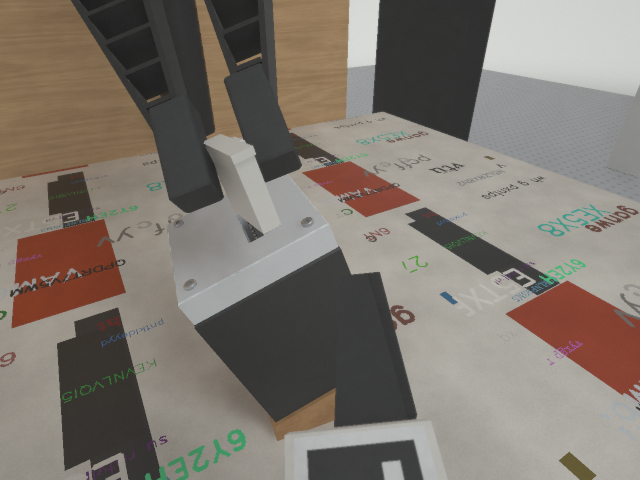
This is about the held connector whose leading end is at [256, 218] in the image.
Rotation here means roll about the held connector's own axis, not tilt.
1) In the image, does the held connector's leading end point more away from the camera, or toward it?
away
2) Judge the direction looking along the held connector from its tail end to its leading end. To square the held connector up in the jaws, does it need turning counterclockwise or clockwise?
clockwise
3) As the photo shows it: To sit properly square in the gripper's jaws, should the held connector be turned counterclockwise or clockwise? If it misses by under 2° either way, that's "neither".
clockwise
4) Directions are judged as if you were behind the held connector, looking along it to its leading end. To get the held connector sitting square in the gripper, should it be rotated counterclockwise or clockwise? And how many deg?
clockwise, 23°
